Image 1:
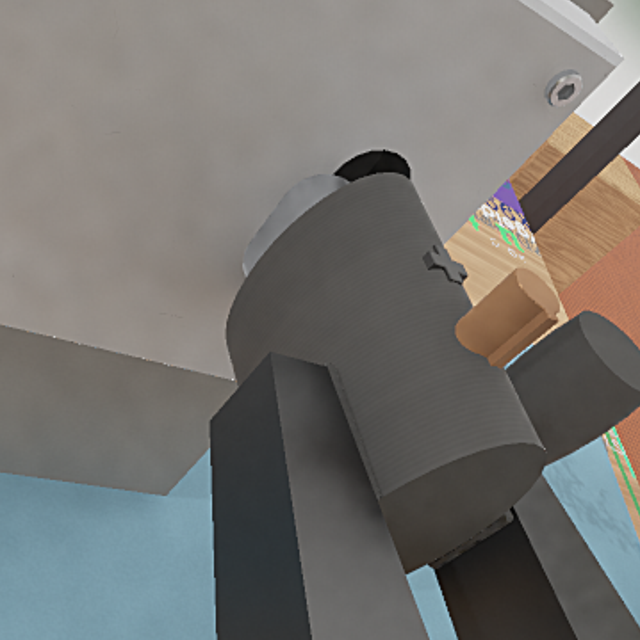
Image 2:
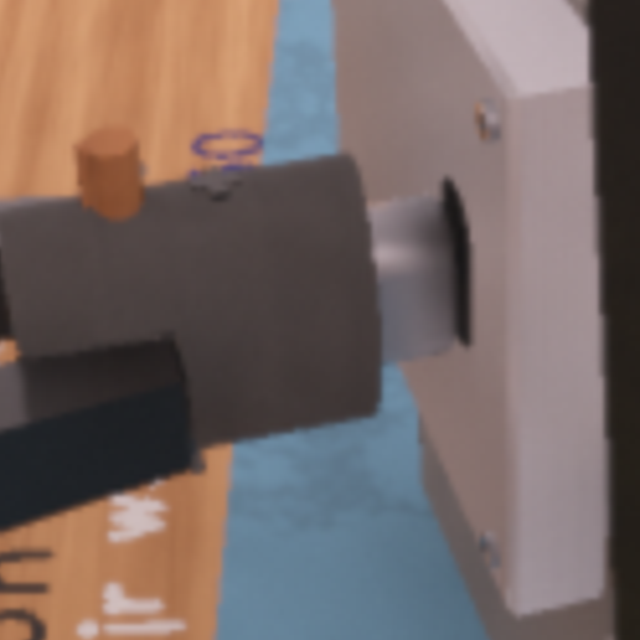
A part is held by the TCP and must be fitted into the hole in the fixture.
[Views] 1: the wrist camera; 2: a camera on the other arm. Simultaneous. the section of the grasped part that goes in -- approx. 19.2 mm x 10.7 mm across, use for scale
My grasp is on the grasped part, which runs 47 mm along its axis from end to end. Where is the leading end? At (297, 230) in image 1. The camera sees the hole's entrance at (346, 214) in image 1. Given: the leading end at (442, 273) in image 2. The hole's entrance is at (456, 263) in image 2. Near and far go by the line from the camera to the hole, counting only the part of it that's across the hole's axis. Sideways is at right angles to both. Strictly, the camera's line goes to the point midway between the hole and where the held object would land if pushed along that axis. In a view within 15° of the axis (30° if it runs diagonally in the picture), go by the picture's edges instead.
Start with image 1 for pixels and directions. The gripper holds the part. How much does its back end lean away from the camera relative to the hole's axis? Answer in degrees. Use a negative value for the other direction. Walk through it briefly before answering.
If it were straight, the part would be seen about 44° from end-on
It's seen about 44° from end-on
Its back end leans 44 - 44 = 0°
So: 0
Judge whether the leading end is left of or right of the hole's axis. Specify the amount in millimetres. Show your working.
Leading end at (297, 230), hole at (346, 214)
Gap along the axis ≈ 0.2 mm
Pushed straight in, it lands at (296, 229)
Its miss has a component of 51.7 px left
Scale that way ≈ 7.75 px/mm
Offset = 51.7 / 7.75 = 6.7 mm
So: 6.7 mm left
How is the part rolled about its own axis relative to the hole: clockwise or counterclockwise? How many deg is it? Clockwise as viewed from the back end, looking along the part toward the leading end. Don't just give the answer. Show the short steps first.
Across its leading end, its midline runs from (260, 277) to (338, 177)
Matched to the hole, that would run from (260, 277) to (338, 177)
So it's rolled about 0°
So: 0°
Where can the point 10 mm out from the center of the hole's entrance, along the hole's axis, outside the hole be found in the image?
(368, 266)
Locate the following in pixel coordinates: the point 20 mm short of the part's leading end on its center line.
(337, 341)
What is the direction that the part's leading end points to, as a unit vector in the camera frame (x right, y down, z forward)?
[-0.17, -0.84, 0.51]
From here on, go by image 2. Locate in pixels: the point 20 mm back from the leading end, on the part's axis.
(264, 306)
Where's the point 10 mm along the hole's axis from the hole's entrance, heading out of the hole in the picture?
(365, 280)
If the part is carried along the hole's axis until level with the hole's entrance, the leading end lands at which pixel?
(444, 273)
